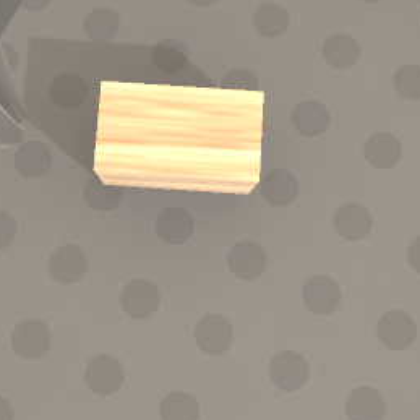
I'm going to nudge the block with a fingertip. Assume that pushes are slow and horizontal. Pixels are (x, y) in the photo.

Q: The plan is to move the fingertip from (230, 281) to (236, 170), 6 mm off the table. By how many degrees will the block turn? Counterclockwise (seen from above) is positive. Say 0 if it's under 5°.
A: 30
